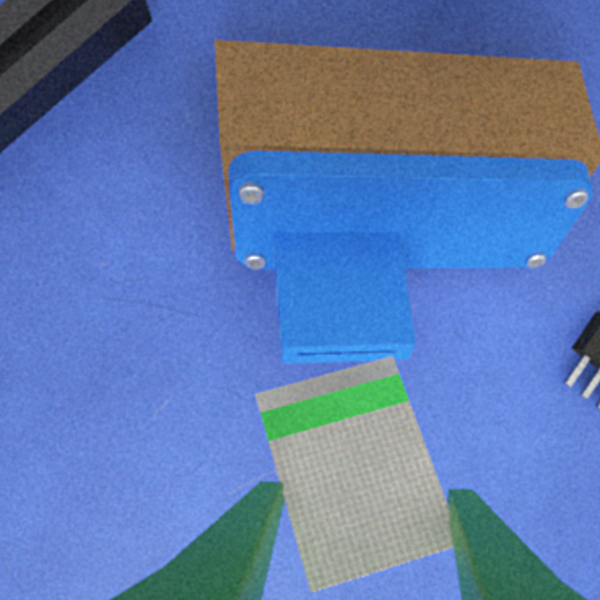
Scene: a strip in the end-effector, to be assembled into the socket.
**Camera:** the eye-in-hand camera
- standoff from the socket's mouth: 27.6 mm
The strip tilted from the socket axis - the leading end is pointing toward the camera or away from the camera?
away
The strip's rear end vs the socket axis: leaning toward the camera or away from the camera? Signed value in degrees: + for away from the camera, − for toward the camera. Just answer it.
-3
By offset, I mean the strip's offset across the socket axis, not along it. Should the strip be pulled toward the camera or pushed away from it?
pushed
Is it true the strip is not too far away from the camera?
Yes
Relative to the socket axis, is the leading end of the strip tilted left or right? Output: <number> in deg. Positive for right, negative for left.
-11
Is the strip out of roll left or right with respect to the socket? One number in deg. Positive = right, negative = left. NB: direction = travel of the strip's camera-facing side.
-8
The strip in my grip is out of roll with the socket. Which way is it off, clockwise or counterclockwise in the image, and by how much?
Counterclockwise, by 8°.
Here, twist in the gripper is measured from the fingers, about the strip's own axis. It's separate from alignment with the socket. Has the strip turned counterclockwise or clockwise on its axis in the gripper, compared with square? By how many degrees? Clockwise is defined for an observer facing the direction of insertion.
1° counterclockwise
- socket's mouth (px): [348, 353]
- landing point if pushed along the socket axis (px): [312, 251]
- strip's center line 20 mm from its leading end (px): [355, 469]
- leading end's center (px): [324, 375]
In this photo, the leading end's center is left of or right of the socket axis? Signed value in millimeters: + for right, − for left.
-5.8
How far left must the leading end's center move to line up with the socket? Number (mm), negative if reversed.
-5.8
